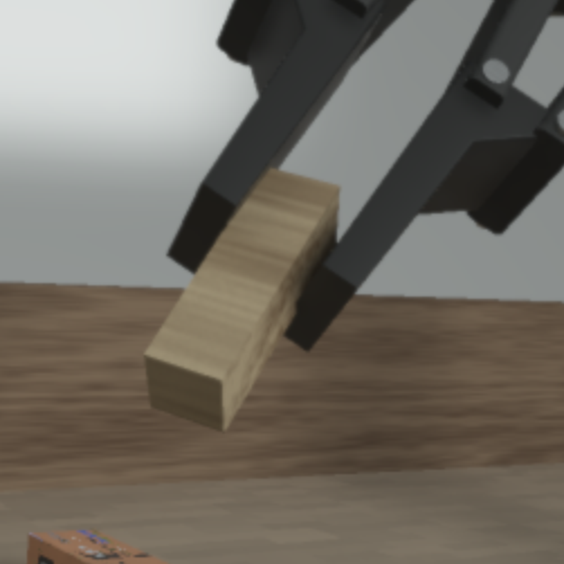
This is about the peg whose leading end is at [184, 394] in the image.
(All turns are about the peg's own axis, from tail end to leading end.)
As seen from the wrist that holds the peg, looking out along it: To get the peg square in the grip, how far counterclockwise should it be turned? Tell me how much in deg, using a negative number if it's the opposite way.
22
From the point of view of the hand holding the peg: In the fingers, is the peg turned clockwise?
yes
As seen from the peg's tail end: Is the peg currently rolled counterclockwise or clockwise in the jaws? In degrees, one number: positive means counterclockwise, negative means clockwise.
-22
